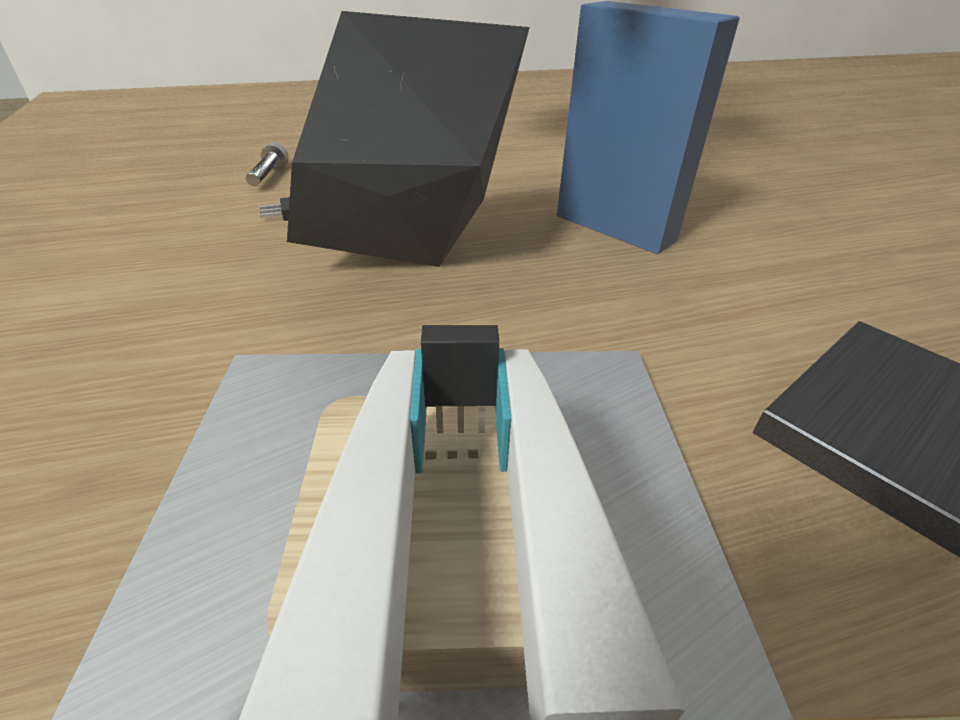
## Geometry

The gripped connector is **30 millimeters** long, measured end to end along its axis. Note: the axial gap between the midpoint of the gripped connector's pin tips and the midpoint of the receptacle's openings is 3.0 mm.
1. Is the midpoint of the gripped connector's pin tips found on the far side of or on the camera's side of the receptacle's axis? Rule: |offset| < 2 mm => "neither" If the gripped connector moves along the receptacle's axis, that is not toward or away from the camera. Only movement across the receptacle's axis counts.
far side

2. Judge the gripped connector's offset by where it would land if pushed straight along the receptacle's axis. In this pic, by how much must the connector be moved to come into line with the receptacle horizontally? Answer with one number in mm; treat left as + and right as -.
+2.2 mm

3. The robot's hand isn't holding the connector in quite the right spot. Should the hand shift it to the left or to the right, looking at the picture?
It should shift it to the left.

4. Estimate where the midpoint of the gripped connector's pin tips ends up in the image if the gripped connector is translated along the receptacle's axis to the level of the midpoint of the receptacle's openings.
(461, 439)

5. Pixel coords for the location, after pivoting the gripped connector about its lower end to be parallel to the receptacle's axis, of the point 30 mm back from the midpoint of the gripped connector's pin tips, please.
(459, 333)

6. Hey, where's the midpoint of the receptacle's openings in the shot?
(452, 454)

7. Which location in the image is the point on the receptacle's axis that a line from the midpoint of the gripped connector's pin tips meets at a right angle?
(452, 445)

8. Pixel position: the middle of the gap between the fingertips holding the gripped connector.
(460, 375)

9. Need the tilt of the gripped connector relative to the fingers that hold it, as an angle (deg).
90°

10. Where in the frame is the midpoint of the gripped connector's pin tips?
(460, 430)

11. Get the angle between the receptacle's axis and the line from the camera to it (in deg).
40°
